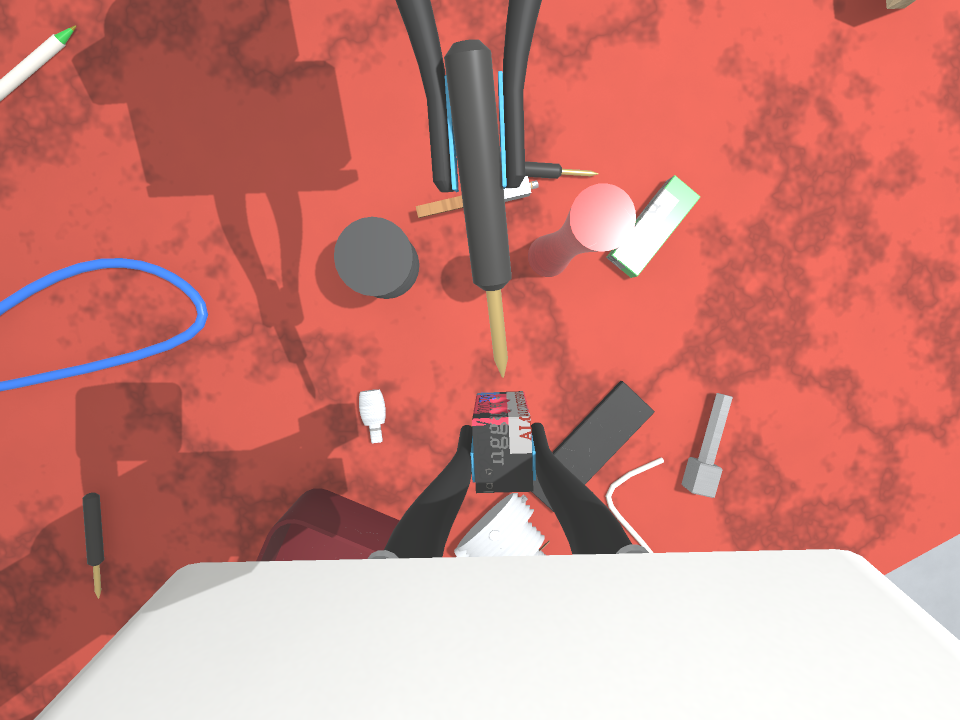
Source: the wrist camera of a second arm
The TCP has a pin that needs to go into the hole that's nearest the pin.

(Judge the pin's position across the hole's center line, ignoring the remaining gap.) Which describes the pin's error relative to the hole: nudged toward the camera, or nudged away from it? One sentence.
It's nudged toward the camera.
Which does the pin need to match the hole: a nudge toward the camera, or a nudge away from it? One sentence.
It needs a nudge away from the camera.
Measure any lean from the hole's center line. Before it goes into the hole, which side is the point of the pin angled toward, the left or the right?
It's angled toward the right.
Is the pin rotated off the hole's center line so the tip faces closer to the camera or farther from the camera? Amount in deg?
farther, 17.4 degrees
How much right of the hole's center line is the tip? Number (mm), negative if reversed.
1.2
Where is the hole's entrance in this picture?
[499, 410]
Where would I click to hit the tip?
[502, 377]
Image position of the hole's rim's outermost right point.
[510, 410]
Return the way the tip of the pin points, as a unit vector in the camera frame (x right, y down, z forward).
[0.12, 0.89, 0.44]
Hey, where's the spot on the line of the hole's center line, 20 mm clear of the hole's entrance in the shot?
[496, 337]
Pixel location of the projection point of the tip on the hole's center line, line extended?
[498, 375]
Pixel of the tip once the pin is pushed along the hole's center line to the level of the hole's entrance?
[504, 412]
